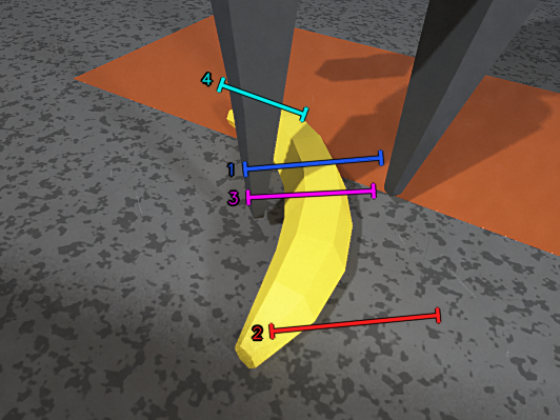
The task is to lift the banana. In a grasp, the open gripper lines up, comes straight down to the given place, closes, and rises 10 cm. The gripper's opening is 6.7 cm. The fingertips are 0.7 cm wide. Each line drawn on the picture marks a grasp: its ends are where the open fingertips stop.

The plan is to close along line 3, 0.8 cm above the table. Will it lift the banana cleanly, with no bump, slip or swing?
Yes
